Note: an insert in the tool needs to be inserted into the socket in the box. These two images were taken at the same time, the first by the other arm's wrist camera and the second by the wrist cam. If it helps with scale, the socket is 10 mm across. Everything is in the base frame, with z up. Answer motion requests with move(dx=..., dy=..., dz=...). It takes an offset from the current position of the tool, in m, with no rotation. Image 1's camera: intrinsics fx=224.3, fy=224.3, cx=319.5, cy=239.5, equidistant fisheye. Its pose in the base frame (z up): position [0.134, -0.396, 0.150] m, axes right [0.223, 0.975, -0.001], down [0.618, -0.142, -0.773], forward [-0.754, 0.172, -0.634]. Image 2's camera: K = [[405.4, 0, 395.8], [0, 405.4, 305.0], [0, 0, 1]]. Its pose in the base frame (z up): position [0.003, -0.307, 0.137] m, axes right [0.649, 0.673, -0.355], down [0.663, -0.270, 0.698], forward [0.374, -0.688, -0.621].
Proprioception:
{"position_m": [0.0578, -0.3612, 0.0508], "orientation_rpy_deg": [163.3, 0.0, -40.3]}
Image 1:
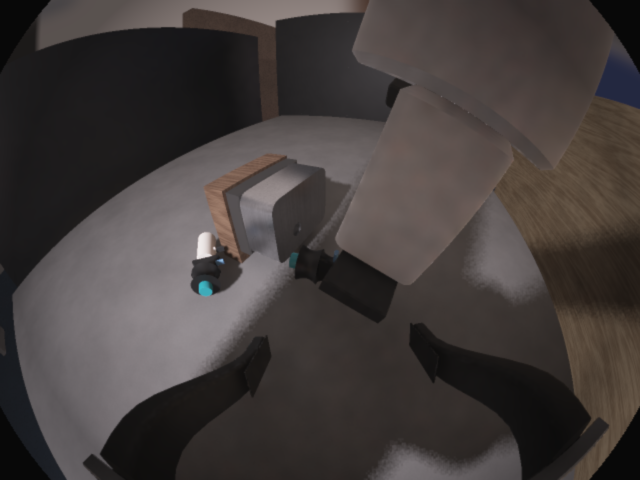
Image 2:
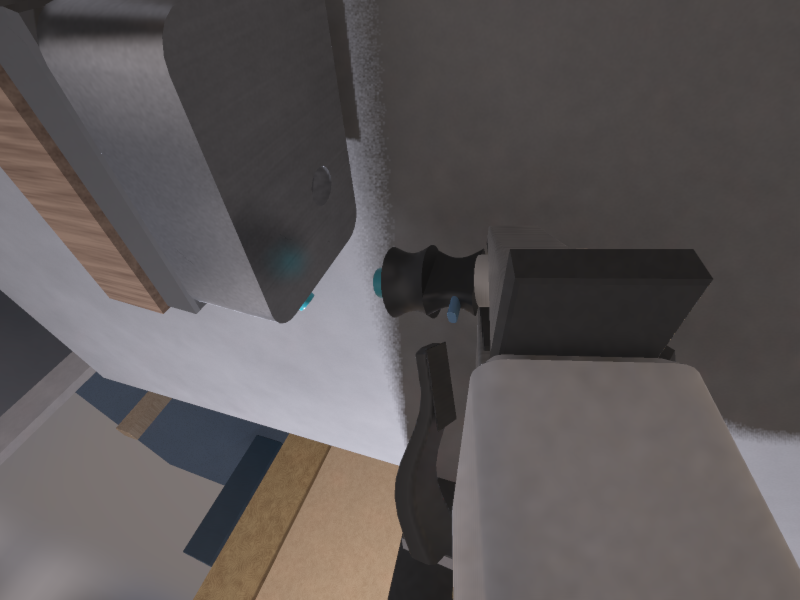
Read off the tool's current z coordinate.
0.0508 m
